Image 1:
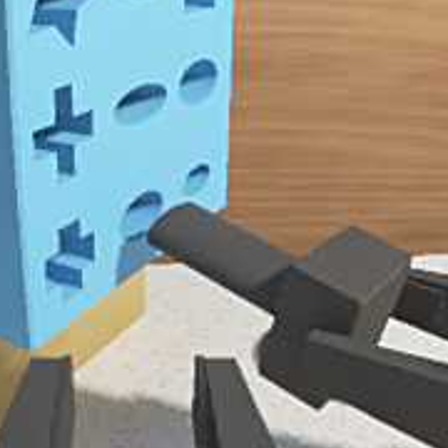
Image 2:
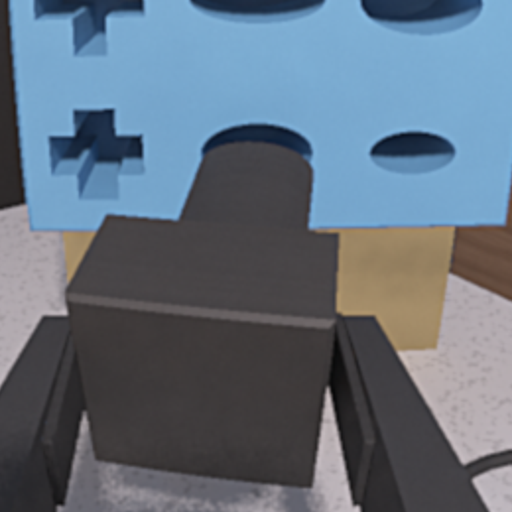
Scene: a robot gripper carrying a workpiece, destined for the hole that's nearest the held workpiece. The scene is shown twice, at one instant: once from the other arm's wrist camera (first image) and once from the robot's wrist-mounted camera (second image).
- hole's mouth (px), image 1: (142, 215)
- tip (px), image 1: (173, 224)
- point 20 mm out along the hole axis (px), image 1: (185, 225)
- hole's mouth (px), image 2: (256, 153)
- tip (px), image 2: (256, 170)
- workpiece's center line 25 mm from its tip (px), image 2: (244, 218)
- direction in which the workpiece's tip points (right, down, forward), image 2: [0.17, -0.50, 0.85]
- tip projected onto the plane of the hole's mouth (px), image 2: (253, 153)
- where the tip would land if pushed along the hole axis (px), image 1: (140, 216)
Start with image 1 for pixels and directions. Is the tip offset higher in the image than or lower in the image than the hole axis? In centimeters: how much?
lower, 0.06 cm
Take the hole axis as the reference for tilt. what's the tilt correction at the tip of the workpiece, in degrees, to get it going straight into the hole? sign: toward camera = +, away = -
+5°
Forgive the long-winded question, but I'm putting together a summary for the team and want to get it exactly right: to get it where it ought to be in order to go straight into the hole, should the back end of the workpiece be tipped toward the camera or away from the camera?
Away
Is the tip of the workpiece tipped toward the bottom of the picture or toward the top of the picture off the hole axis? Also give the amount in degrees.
up, 13 degrees
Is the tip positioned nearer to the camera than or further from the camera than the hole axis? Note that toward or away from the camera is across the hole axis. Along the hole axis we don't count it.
nearer
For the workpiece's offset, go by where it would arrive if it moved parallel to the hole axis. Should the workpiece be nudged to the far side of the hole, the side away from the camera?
Yes
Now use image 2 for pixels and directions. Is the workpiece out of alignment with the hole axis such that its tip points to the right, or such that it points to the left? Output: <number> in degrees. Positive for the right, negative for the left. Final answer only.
12
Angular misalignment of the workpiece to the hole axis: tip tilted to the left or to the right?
right
